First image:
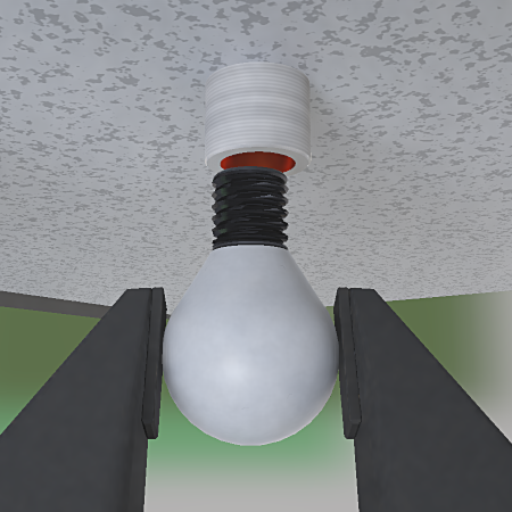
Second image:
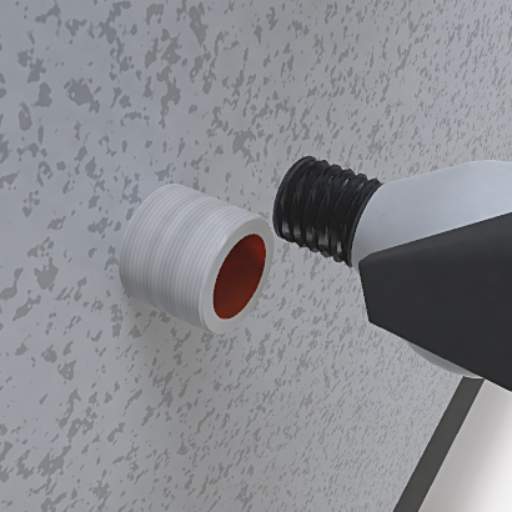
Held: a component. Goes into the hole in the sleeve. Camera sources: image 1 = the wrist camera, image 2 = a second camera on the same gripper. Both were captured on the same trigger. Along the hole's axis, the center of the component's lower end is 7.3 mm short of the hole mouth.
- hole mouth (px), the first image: (257, 164)
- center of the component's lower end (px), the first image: (250, 177)
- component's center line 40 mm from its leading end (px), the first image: (250, 442)
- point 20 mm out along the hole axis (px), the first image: (258, 275)
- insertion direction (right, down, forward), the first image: [0.00, -0.99, 0.17]
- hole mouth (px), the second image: (240, 277)
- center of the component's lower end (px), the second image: (294, 197)
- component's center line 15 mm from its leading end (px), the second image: (395, 235)
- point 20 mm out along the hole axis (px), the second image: (359, 328)
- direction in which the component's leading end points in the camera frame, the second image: [-0.86, -0.37, 0.35]
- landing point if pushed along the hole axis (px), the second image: (249, 179)
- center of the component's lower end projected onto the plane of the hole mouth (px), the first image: (249, 132)
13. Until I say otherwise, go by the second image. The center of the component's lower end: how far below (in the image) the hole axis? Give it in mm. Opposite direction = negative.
-13
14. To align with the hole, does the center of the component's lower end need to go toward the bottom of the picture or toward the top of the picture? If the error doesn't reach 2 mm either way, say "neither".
down
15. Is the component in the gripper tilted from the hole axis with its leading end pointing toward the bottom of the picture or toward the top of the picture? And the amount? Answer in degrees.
0 deg
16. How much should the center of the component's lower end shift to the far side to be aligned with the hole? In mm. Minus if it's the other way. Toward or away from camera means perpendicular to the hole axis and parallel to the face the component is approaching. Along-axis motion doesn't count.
8
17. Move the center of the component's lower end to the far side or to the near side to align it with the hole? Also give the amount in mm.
far side, 8 mm
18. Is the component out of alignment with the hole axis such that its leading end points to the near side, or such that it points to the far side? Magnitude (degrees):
0 deg
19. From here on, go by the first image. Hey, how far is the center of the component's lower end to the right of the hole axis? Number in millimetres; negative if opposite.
-1
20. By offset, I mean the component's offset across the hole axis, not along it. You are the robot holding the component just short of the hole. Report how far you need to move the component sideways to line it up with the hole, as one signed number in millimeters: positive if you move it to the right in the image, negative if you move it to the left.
+1 mm
